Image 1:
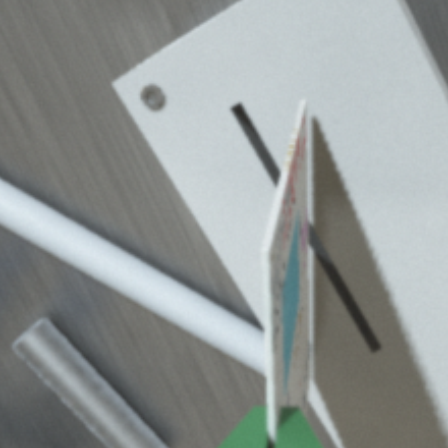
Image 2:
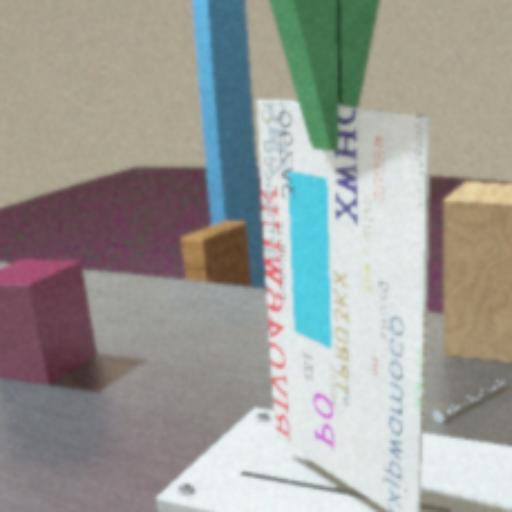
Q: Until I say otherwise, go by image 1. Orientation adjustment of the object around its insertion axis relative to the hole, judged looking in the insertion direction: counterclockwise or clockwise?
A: counterclockwise
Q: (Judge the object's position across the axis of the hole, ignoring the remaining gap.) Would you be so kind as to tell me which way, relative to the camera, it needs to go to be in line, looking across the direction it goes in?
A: Toward the camera
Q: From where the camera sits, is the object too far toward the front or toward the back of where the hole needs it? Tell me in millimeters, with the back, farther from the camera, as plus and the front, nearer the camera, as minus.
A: +1.1 mm
